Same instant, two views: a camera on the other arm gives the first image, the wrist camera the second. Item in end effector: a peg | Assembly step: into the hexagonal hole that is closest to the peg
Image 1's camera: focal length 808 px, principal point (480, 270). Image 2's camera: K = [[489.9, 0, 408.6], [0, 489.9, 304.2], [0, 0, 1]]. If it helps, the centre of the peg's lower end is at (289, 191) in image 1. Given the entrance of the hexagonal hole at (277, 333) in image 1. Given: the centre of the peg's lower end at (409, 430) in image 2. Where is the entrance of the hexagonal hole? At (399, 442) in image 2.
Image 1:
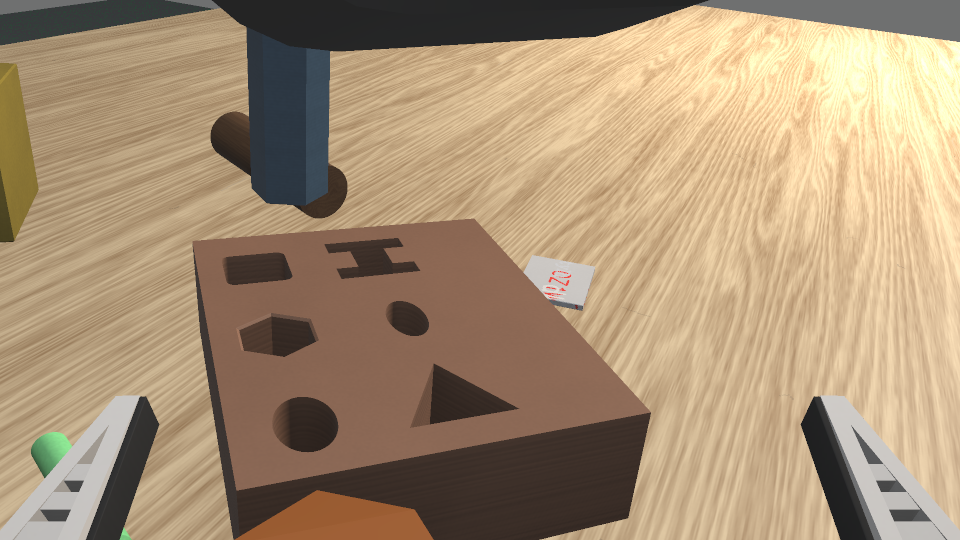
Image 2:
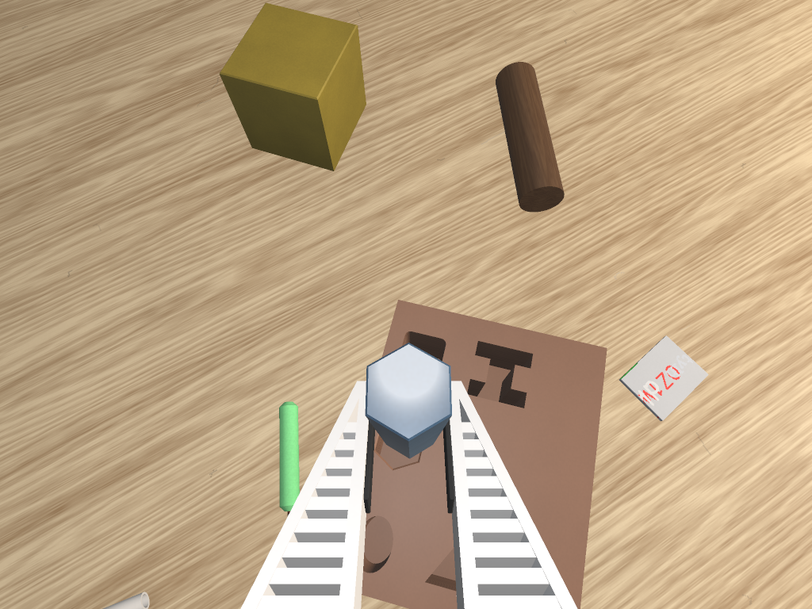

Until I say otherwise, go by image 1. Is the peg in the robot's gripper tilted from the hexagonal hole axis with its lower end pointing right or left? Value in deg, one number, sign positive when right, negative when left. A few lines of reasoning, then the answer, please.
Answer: Lower end at (289, 191)
30 mm back along its center line: (288, 52)
If it were straight, that would be at (286, 51)
The difference has a component of 2.5 px right
At about 5.17 px/mm, that's 2.5 / 5.17 = 0.5 mm
Its top leans asin(0.5 / 30) = 1° that way, so its lower end points left
So: -1

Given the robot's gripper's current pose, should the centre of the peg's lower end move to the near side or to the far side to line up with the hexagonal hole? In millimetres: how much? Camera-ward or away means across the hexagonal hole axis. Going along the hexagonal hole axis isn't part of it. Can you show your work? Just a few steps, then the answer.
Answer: Lower end at (289, 191), hexagonal hole at (277, 333)
Gap along the axis ≈ 35.2 mm
Pushed straight in, it lands at (293, 331)
Its miss has a component of 1.9 px to the far side
Scale that way ≈ 2.23 px/mm
Offset = 1.9 / 2.23 = 0.9 mm
So: 0.9 mm to the near side

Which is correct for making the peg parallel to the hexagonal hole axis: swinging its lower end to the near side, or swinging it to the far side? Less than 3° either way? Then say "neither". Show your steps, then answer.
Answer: Lower end at (289, 191)
30 mm back along its center line: (288, 52)
If it were straight, that would be at (286, 51)
The difference has a component of 1.5 px to the near side
At about 1.12 px/mm, that's 1.5 / 1.12 = 1.3 mm
Its top leans asin(1.3 / 30) = 2° that way, so its lower end points to the far side
So: neither

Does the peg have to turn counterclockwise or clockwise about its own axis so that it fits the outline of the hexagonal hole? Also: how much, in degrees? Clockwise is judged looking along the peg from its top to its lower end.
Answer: 14° clockwise
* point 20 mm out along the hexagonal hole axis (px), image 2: (398, 435)
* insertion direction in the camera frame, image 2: [0.00, 0.38, 0.93]
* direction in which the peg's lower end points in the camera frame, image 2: [0.00, 0.34, 0.94]
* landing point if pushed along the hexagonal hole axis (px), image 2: (409, 444)
